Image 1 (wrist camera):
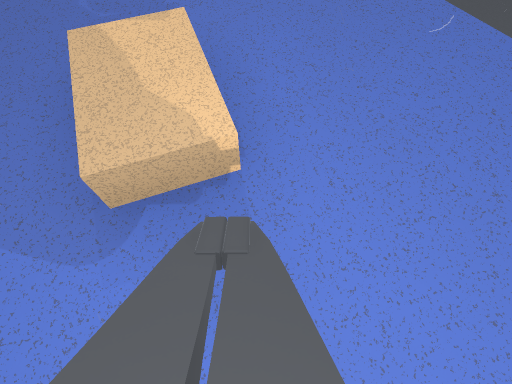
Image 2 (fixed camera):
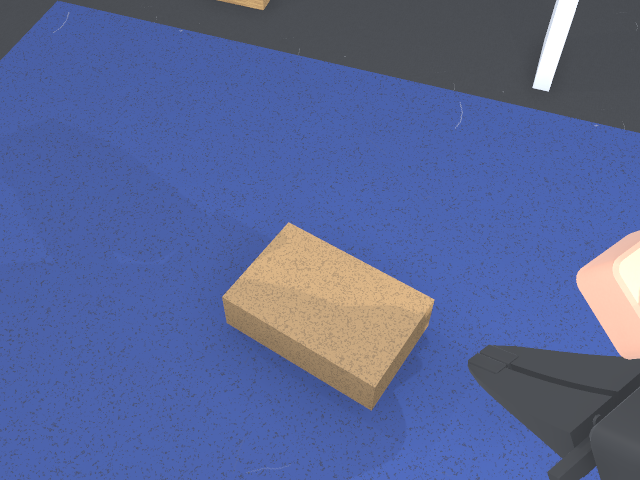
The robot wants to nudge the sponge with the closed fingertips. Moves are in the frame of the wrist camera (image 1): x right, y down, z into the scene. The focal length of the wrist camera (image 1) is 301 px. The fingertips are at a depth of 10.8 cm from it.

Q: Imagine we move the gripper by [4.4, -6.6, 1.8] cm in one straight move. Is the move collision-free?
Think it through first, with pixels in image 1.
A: Path of the gripper's tip: [227, 224] to [338, 63]
Height above the table: 2.2 cm to 3.8 cm
Nothing is in the way.
Answer: Yes
